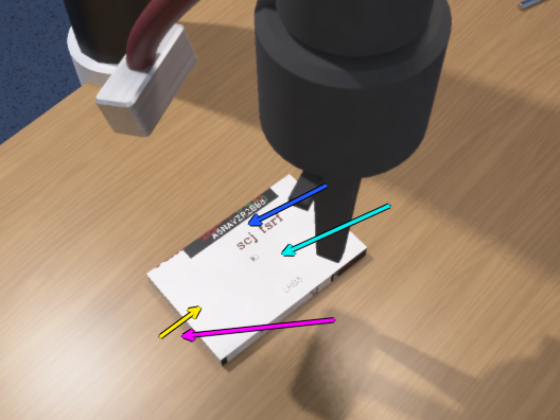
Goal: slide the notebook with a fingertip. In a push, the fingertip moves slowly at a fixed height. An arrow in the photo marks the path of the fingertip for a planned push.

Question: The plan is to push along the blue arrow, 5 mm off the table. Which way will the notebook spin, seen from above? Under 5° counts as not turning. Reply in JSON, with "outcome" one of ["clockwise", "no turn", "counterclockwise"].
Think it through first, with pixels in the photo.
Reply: The push goes from [325, 185] to [250, 223].
In the photo, it goes mostly left.
The center of mass is at [257, 264].
The push's line passes above the center of mass.
Pushing left, above the center of mass, turns it counterclockwise.
Answer: {"outcome": "counterclockwise"}
